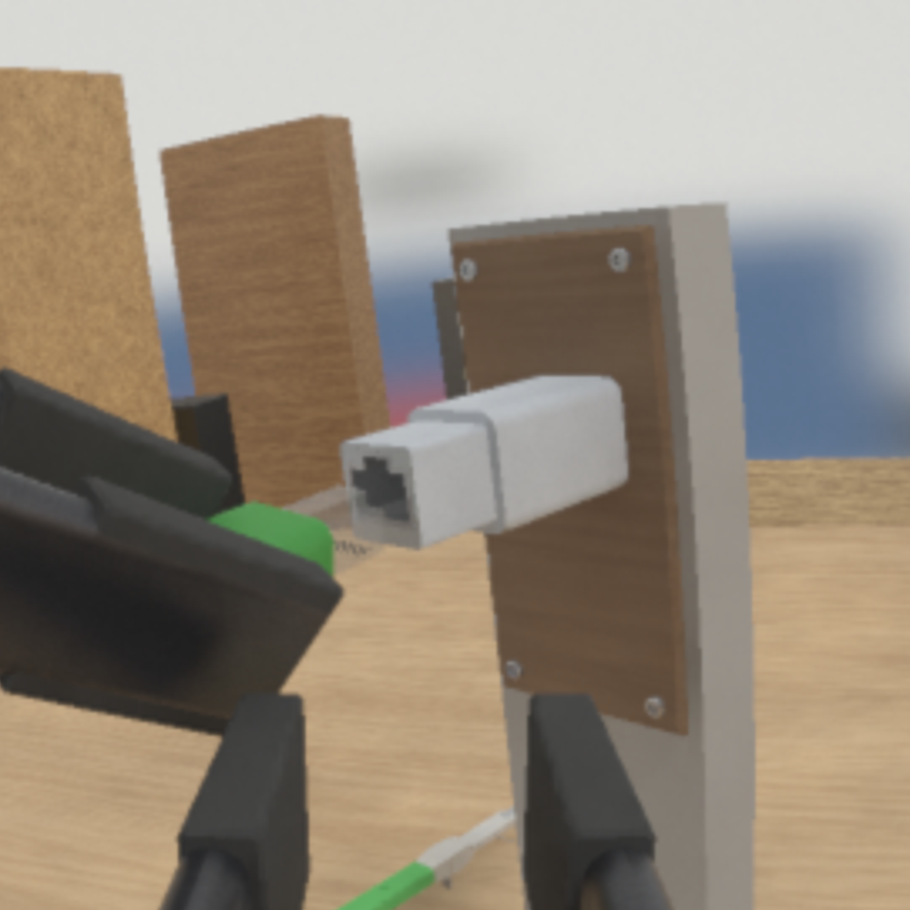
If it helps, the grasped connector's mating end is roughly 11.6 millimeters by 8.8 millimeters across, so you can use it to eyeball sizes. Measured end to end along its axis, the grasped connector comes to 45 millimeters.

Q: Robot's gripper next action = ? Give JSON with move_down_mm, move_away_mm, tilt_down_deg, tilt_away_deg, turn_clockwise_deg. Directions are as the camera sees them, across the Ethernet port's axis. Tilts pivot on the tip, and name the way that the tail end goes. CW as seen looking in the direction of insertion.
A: {"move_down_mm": -2.7, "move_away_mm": -2.6, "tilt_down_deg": -3, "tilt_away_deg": 12, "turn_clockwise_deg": -10}
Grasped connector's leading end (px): (354, 522)
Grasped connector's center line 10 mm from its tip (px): (312, 541)
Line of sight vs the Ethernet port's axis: 52°
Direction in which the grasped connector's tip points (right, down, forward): [0.57, -0.30, 0.77]
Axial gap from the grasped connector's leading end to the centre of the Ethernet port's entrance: 4.3 mm
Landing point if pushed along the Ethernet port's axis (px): (375, 515)
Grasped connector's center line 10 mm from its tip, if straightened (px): (302, 540)
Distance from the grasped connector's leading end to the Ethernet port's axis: 3.8 mm
